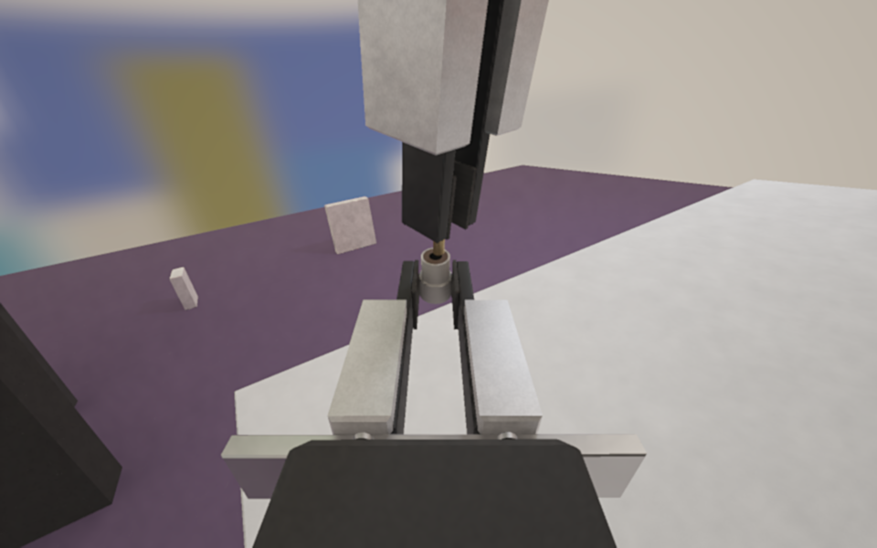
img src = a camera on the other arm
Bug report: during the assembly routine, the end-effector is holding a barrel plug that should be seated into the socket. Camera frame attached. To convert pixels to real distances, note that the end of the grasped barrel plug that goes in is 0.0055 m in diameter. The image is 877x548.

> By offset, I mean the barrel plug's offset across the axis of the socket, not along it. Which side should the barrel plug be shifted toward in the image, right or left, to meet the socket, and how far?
Left, 1.4 mm
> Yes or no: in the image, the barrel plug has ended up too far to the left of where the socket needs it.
No
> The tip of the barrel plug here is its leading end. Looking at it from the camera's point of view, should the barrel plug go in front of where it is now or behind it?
front
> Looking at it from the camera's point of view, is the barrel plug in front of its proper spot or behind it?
behind
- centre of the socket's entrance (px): [435, 256]
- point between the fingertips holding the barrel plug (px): [439, 224]
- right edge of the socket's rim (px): [442, 256]
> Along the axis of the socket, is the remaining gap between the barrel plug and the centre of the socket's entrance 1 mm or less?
yes
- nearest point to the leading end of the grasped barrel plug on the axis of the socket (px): [435, 255]
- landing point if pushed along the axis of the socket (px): [438, 253]
